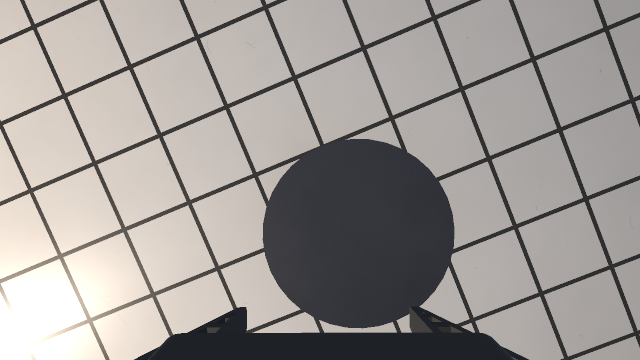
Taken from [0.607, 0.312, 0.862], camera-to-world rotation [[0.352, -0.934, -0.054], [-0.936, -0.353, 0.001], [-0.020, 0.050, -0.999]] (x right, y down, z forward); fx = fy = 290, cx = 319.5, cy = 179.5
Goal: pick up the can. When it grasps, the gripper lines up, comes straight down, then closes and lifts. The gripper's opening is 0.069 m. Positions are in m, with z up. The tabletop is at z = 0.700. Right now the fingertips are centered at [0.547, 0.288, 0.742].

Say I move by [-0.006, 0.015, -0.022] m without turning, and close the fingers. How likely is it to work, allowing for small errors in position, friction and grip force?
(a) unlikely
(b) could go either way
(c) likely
a

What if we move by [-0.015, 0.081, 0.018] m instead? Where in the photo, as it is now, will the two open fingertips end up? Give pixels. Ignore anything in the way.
[15, 301] and [200, 300]

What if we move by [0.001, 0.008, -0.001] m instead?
[229, 308] and [391, 307]
